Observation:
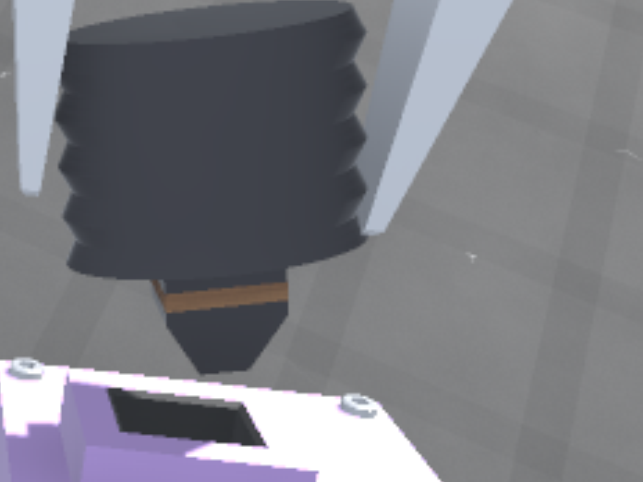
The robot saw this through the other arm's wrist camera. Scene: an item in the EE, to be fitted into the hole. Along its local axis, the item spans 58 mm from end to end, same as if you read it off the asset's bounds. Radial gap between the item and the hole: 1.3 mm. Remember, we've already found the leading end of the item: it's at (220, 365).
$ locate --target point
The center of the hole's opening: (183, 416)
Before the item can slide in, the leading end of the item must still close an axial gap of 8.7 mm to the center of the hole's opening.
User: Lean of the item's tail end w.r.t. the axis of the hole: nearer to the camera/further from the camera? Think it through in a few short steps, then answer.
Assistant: If it were straight, the item would be seen about 69° from end-on
It's seen about 62° from end-on
Its tail end leans 69 - 62 = 7° nearer to the camera, so its tip points further from the camera
Answer: Nearer

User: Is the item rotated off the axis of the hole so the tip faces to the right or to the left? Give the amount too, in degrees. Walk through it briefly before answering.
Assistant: Tip at (220, 365)
50 mm back along its center line: (206, 75)
If it were straight, that would be at (273, 70)
The difference has a component of 64.4 px to the left
At about 6.69 px/mm, that's 64.4 / 6.69 = 9.6 mm
Its tail end leans asin(9.6 / 50) = 11° that way, so its tip points to the right
Answer: 11° right

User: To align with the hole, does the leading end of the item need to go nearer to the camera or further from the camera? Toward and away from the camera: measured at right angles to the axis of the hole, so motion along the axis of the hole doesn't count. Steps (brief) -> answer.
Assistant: Tip at (220, 365), hole at (183, 416)
Gap along the axis ≈ 8.7 mm
Pushed straight in, it lands at (212, 413)
Its miss has a component of 9.1 px further from the camera
Scale that way ≈ 2.39 px/mm
Offset = 9.1 / 2.39 = 3.8 mm
Answer: Nearer

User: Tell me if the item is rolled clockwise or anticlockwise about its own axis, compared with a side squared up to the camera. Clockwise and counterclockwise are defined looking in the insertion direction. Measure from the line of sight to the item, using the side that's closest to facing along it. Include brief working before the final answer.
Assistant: Across its tip, its midline runs from (196, 367) to (245, 362)
Square to the camera, that would run from (196, 365) to (245, 365)
So it's rolled about 12° anticlockwise
Answer: Anticlockwise

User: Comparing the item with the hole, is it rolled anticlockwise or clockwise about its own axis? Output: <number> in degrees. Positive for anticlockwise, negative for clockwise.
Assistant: 1

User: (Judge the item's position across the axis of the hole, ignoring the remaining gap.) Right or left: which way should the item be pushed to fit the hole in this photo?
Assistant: It should be pushed to the left.
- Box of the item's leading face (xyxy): [193, 355, 249, 375]
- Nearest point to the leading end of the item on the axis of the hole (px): (192, 367)
